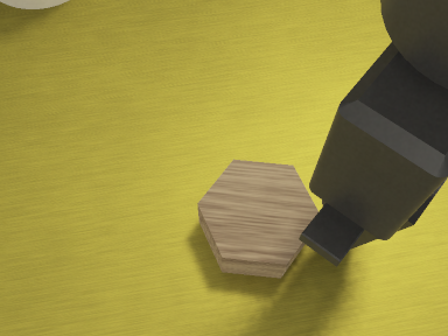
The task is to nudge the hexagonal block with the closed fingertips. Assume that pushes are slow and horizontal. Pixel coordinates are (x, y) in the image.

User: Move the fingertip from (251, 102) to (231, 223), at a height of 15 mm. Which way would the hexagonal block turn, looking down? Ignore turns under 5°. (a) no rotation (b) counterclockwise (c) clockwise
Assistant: b
